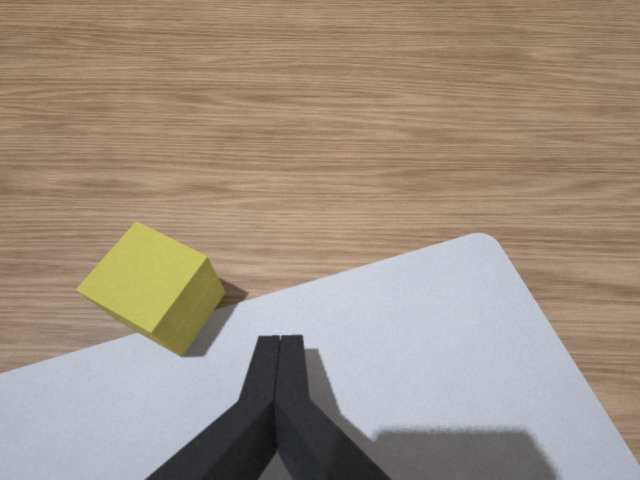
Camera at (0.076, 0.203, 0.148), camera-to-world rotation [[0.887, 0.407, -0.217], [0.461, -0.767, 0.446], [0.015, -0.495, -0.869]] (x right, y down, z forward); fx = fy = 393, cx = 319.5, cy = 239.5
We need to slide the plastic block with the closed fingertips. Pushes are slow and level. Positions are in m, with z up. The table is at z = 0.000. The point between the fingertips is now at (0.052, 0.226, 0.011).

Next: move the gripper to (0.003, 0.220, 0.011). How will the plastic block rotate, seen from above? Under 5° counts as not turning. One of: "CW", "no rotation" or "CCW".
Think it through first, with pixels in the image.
The push goes from (281, 359) to (155, 308).
In the image, it goes mostly left.
The center of mass is at (159, 291). Projected to the push's height, it's at (163, 295).
The push's line passes below the center of mass.
Pushing left, below the center of mass, turns it clockwise.
Answer: CW

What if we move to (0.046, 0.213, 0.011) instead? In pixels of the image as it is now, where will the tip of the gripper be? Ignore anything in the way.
(245, 385)
